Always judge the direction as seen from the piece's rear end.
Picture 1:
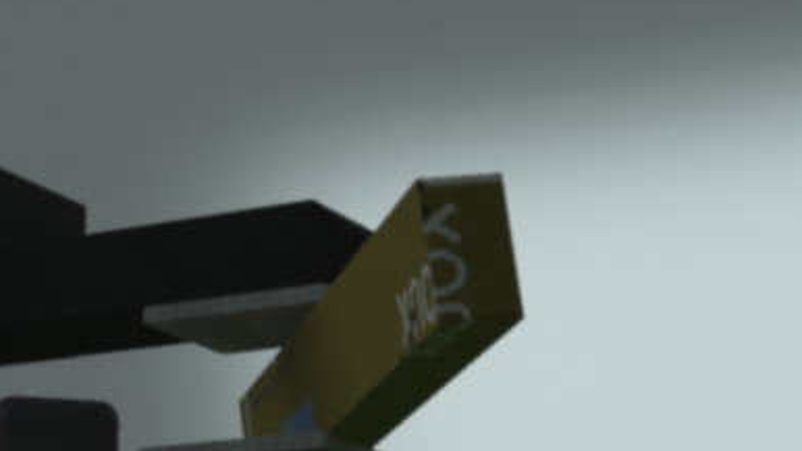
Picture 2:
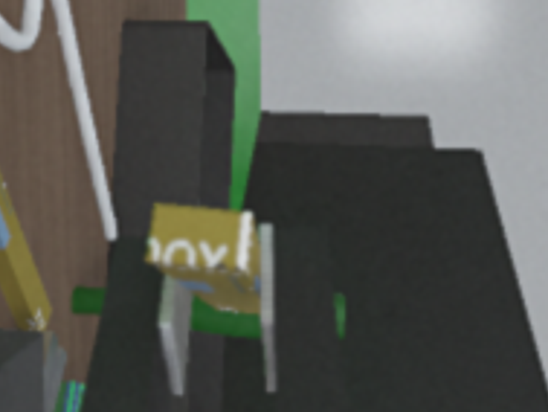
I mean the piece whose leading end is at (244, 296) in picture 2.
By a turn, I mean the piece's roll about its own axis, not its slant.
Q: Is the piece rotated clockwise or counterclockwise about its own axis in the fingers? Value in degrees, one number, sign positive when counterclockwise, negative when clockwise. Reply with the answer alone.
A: -8
